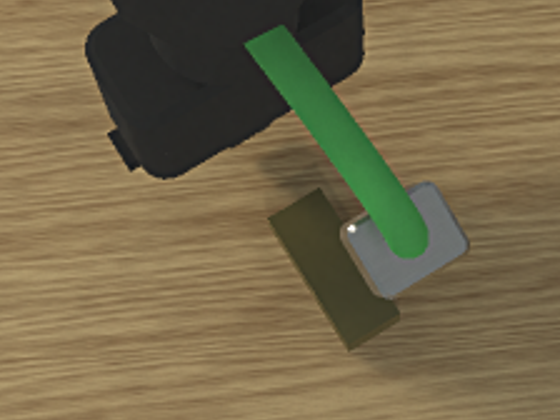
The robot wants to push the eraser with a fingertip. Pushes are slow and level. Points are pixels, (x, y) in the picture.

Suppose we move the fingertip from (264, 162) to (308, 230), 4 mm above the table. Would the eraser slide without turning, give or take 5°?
Yes
